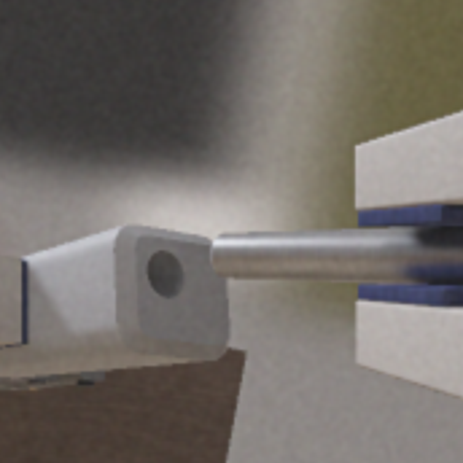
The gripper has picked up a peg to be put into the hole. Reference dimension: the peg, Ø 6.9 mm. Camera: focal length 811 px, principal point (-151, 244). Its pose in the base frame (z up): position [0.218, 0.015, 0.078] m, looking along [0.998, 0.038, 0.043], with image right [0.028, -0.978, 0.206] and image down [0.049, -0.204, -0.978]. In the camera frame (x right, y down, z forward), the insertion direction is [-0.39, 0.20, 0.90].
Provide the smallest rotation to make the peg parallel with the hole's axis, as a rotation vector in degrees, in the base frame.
[-5, 8, -7]
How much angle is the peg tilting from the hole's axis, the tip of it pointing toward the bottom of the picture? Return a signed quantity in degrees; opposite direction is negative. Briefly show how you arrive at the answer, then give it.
Tip at (221, 255)
20 mm back along its center line: (358, 255)
If it were straight, that would be at (347, 226)
The difference has a component of 31.0 px toward the bottom of the picture
At about 7.89 px/mm, that's 31.0 / 7.89 = 3.9 mm
Its rear end leans asin(3.9 / 20) = 11° that way, so its tip points toward the top of the picture
Answer: -11
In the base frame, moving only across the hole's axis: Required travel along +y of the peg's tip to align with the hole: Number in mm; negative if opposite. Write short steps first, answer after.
Move toward the bottom of the picture ≈ 0.9 mm, along [-0.06, -0.42, -0.91]
Move to the far side ≈ 4.0 mm, along [0.44, -0.83, 0.35]
y: 0.9 × -0.42 + 4.0 × -0.83 = -3.7 mm
Answer: -3.7
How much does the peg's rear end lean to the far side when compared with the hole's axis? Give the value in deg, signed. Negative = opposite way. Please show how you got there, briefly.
If it were straight, the peg would be seen about 49° from end-on
It's seen about 53° from end-on
Its rear end leans 53 - 49 = 4° to the far side, so its tip points to the near side
Answer: 4
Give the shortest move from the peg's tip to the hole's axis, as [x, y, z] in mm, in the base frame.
[1.7, -3.7, 0.6]
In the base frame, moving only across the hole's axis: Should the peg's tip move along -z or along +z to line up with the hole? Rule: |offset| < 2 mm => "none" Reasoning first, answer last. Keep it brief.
Move toward the bottom of the picture ≈ 0.9 mm, along [-0.06, -0.42, -0.91]
Move to the far side ≈ 4.0 mm, along [0.44, -0.83, 0.35]
z: 0.9 × -0.91 + 4.0 × 0.35 = 0.6 mm
Answer: none
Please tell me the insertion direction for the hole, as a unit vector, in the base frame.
[0.90, 0.38, -0.24]
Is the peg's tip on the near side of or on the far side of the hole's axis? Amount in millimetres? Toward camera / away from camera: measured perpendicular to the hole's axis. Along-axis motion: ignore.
near side, 4.0 mm
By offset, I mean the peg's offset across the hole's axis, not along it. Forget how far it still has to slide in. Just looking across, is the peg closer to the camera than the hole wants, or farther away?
closer
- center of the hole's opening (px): (165, 274)
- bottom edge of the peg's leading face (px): (223, 273)
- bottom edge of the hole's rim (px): (172, 297)
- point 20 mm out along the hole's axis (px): (266, 251)
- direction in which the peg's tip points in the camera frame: [-0.48, 0.01, 0.88]
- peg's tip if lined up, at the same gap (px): (241, 257)
